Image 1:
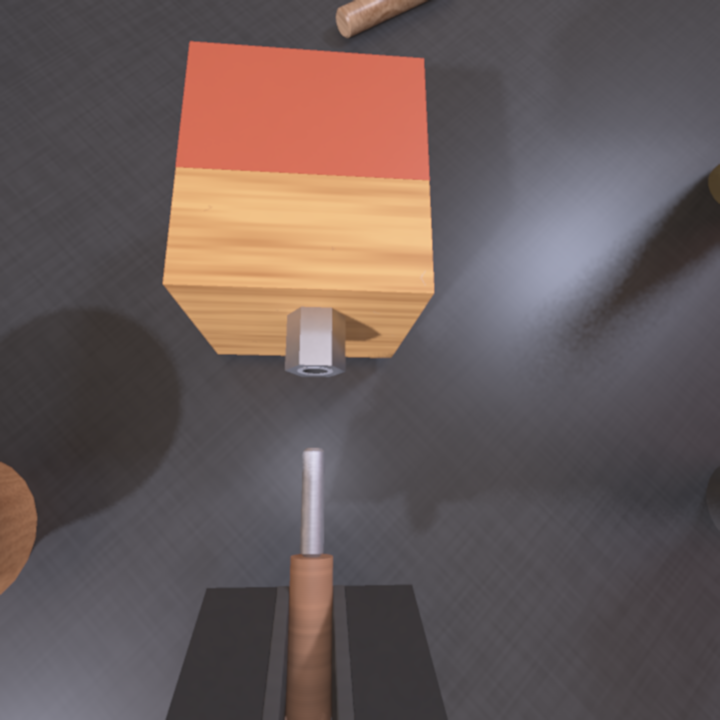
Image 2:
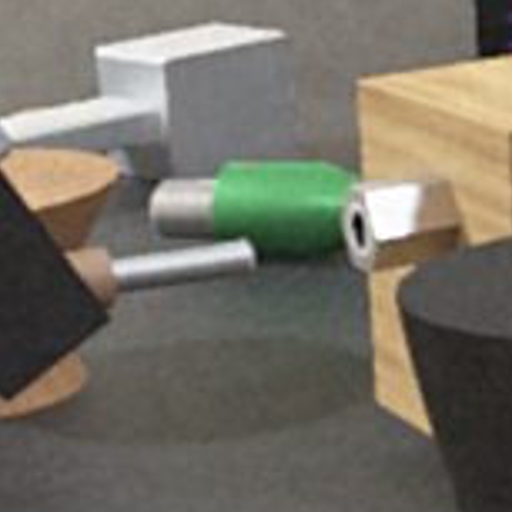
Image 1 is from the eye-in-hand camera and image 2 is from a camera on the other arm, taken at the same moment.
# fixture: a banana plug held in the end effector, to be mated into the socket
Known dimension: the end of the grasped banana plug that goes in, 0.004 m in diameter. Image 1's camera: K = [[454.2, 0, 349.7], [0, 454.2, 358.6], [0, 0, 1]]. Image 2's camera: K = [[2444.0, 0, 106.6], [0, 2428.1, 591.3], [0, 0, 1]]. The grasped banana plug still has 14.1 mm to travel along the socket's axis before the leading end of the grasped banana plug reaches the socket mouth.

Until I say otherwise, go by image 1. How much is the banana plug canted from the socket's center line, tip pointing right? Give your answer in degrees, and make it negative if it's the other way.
0
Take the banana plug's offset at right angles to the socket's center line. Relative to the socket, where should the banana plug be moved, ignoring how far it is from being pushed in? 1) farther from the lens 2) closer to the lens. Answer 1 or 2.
2
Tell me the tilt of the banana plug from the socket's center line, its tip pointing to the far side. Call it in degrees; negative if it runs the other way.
+1
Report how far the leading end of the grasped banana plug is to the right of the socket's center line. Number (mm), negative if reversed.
+0.1
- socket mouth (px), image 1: [315, 371]
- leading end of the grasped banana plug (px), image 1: [314, 448]
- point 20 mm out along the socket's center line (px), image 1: [312, 482]
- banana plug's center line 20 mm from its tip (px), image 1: [311, 569]
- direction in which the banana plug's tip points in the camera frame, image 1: [0.00, -0.96, 0.27]
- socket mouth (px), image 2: [359, 229]
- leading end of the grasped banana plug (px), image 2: [250, 257]
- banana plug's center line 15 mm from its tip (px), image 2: [130, 274]
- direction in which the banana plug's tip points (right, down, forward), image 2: [0.95, -0.17, 0.25]
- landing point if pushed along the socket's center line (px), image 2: [360, 238]
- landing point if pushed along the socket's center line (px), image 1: [315, 372]
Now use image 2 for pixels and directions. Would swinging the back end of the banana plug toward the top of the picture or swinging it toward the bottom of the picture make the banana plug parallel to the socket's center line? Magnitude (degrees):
1 deg down
